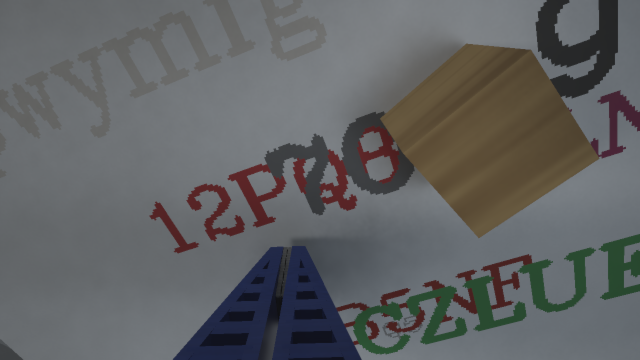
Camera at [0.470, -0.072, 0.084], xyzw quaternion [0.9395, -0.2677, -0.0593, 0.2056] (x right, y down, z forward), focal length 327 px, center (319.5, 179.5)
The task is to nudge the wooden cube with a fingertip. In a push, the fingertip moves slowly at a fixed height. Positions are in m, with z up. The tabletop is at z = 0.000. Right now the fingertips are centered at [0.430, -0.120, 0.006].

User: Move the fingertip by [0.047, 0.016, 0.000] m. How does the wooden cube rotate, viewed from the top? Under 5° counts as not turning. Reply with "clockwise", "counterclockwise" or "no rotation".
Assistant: clockwise
